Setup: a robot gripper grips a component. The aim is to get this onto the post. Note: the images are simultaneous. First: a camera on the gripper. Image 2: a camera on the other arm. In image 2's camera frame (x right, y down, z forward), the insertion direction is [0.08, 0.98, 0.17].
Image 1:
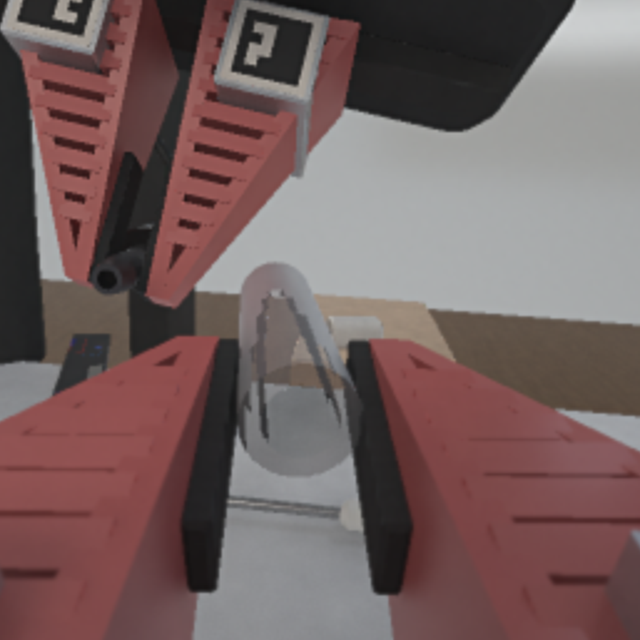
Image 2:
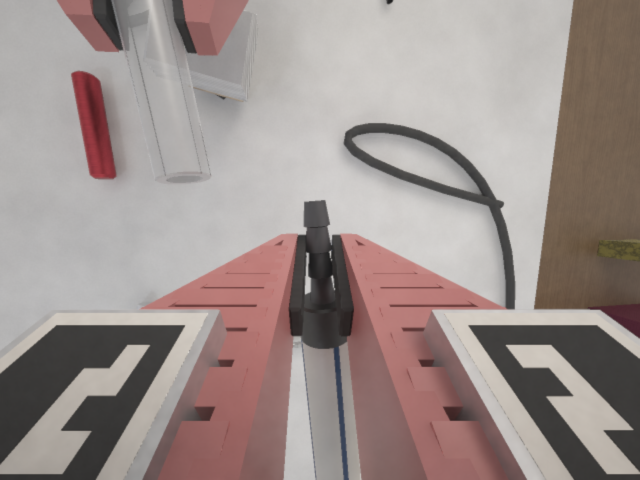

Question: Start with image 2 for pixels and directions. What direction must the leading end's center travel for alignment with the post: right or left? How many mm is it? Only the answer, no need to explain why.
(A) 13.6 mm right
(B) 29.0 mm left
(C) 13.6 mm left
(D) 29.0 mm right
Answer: D
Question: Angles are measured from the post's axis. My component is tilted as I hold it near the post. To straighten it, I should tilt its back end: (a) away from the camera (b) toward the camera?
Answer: b
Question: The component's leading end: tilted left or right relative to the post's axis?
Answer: Right
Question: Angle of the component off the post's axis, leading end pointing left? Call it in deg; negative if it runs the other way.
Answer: -4
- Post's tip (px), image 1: (106, 279)
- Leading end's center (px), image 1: (275, 296)
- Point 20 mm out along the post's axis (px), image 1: (63, 302)
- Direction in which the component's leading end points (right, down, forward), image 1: [-0.07, -0.35, 0.93]
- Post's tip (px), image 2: (314, 200)
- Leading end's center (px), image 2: (185, 179)
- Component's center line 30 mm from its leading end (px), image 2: (152, 35)
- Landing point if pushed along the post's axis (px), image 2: (190, 211)
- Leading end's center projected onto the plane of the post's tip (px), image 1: (276, 289)
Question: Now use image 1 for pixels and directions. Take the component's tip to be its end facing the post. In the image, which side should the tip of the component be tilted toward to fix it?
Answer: Right
